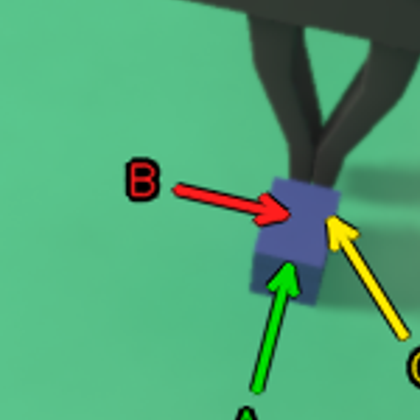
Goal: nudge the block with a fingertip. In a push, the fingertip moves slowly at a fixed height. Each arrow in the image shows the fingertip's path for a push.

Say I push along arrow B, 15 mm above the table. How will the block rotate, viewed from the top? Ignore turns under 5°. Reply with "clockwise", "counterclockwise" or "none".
clockwise
